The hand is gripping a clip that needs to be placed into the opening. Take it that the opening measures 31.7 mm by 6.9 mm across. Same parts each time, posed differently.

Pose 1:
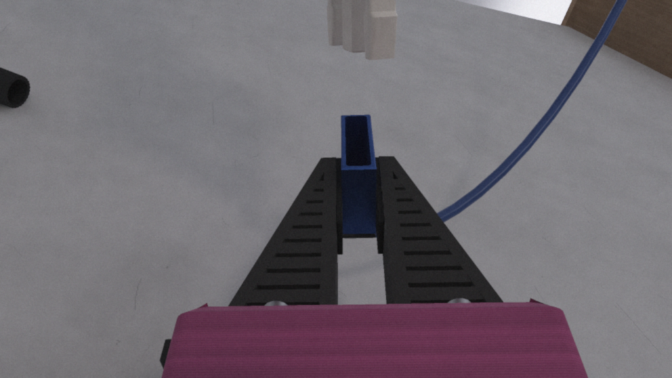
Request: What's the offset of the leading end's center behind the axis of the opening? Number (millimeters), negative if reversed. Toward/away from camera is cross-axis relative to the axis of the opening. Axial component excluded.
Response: -10.7
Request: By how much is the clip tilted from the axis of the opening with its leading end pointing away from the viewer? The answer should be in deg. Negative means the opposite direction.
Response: -10
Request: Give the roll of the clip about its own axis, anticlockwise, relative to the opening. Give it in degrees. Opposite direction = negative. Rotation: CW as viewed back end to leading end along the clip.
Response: 21

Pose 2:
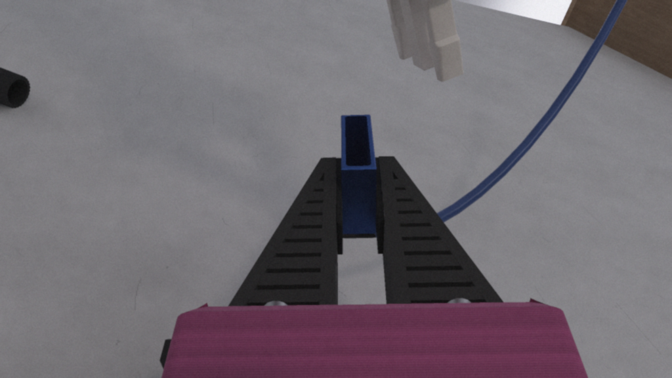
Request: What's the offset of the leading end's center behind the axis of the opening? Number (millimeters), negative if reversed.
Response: 2.7
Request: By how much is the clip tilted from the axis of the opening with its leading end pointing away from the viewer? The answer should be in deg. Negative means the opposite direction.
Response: 0
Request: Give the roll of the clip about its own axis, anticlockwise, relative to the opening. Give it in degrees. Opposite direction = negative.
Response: 18
